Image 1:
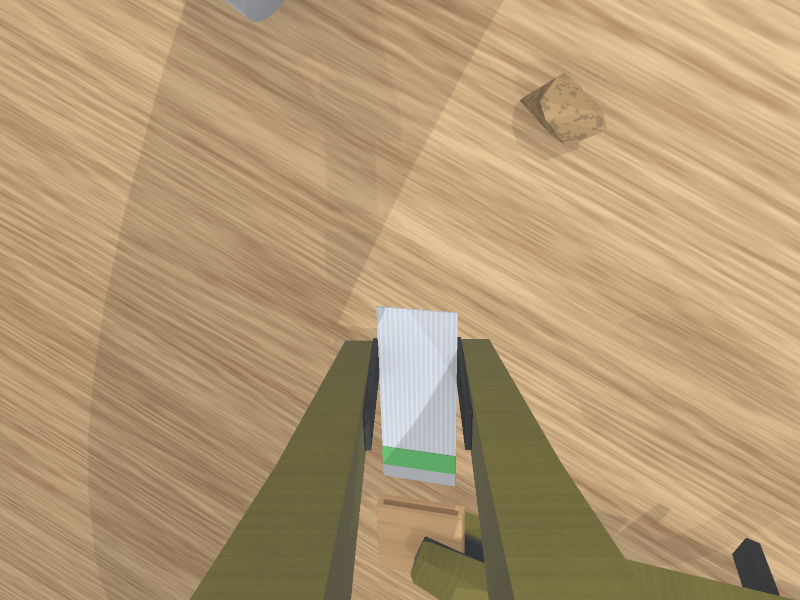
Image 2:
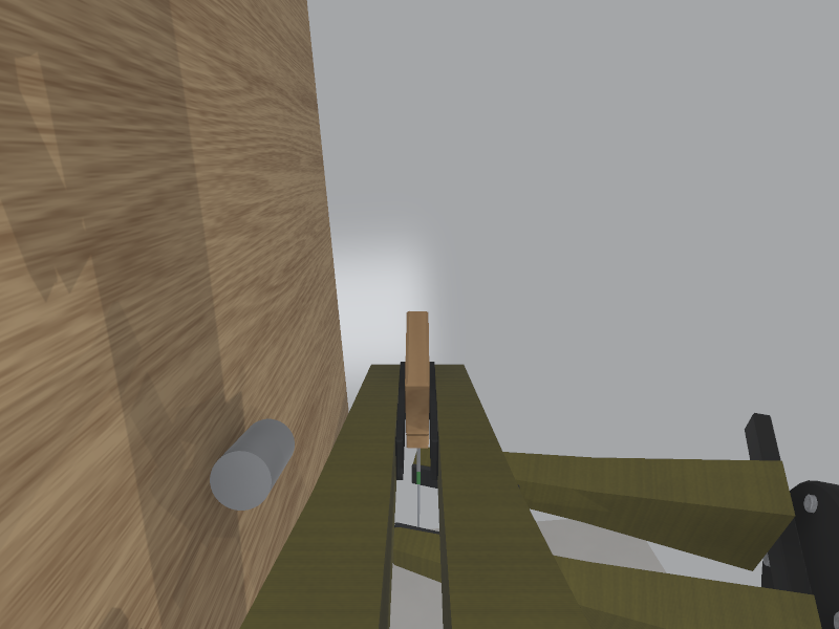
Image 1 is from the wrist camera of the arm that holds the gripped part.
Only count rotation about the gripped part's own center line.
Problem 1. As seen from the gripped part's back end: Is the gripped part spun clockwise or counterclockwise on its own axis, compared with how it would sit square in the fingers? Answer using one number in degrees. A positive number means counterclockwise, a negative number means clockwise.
-13
